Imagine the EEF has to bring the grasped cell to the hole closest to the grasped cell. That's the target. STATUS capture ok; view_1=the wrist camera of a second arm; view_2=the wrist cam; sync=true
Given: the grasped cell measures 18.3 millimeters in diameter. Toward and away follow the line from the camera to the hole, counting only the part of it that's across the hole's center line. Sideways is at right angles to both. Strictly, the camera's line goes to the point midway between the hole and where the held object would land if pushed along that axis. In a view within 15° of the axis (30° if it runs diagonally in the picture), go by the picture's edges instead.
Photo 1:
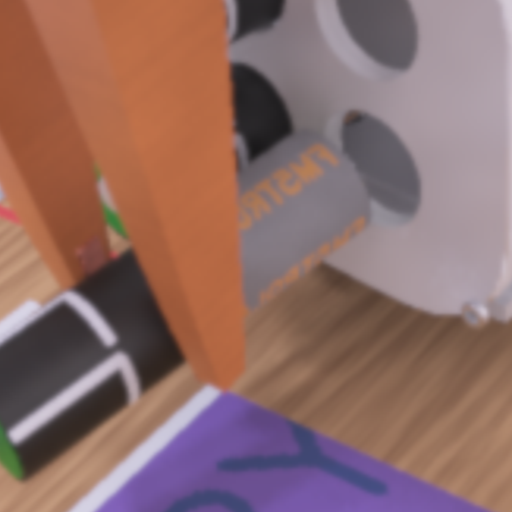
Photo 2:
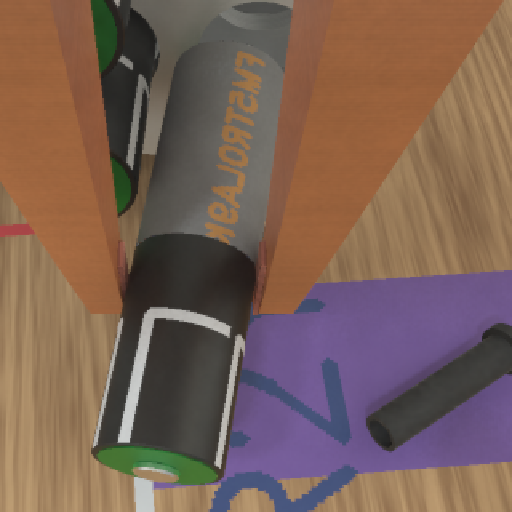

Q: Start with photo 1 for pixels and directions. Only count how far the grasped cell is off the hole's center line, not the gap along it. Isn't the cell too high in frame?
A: Yes

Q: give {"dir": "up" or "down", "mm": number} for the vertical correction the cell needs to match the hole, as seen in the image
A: {"dir": "down", "mm": 1.9}

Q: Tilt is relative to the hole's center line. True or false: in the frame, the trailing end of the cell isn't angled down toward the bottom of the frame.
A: False

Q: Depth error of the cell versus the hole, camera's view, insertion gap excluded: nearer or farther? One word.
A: farther

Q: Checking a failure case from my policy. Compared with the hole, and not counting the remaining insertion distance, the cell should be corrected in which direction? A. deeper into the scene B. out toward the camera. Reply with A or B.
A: B

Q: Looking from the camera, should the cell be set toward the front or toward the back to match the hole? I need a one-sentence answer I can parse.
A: It should be set toward the front.

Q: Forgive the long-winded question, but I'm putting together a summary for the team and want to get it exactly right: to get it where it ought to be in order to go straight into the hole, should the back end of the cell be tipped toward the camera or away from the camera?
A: Toward
